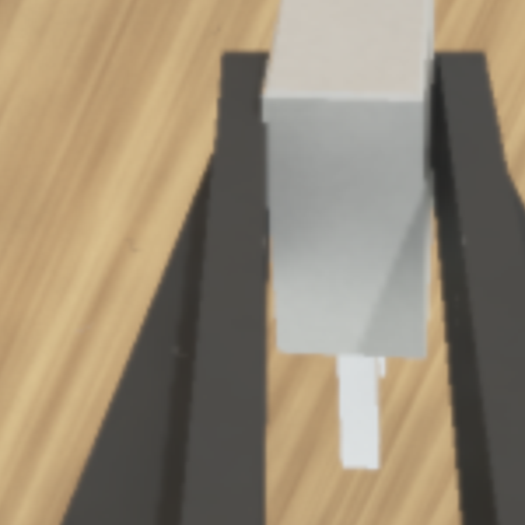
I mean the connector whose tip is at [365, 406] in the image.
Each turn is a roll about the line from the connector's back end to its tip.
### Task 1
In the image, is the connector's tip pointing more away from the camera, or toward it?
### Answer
Away
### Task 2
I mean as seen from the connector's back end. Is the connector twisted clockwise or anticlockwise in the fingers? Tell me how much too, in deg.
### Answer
6 deg clockwise
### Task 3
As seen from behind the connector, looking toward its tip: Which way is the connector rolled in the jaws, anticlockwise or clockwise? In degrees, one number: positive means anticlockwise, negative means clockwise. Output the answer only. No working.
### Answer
-6
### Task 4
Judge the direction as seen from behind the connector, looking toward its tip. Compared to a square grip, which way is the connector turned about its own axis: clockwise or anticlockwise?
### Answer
Clockwise
